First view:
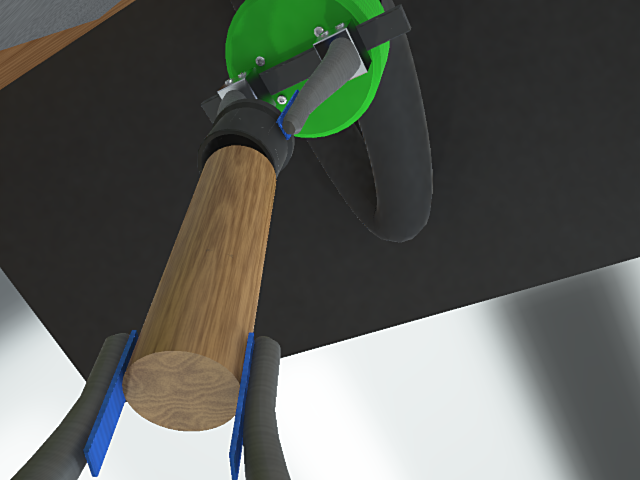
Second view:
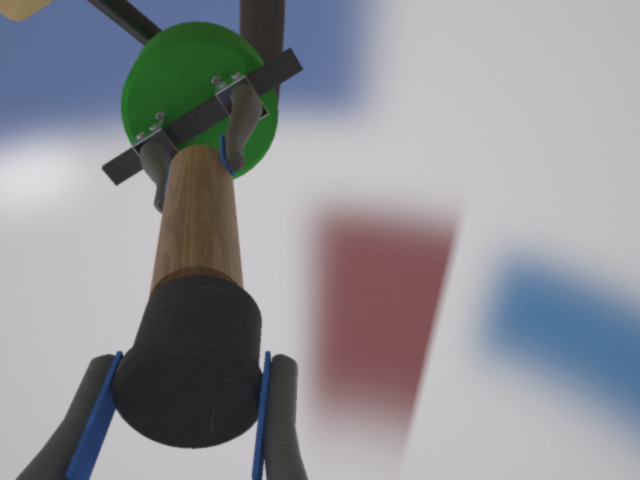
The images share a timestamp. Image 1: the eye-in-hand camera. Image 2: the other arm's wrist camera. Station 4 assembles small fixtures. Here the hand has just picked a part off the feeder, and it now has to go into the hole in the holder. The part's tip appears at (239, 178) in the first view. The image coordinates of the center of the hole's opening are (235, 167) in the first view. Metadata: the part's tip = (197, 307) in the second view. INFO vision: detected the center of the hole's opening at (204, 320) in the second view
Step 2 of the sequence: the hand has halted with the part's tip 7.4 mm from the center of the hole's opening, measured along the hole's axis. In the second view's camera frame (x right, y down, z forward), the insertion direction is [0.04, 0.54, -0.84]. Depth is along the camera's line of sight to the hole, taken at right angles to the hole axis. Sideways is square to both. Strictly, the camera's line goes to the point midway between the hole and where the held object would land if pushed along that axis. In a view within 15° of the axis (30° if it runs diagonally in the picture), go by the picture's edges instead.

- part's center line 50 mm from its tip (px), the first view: (216, 268)
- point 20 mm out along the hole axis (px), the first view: (218, 195)
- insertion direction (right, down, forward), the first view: [0.16, -0.55, 0.82]
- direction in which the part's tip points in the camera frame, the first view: [0.01, -0.57, 0.82]
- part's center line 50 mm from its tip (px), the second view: (199, 222)
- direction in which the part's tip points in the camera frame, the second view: [0.17, 0.47, -0.87]
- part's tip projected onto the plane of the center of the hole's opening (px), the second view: (193, 326)
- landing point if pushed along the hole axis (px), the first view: (245, 169)
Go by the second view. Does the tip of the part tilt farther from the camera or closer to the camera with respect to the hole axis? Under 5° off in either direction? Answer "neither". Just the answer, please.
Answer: closer
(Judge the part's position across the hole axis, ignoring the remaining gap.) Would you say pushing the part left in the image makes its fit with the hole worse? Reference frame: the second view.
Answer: Yes
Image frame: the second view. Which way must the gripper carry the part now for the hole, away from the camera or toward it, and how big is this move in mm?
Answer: Toward the camera, 2.5 mm.
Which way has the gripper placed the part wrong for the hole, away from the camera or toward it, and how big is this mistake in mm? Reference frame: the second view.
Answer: Away from the camera, 2.5 mm.
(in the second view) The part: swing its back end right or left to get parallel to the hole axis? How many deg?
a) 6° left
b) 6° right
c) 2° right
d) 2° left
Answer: b
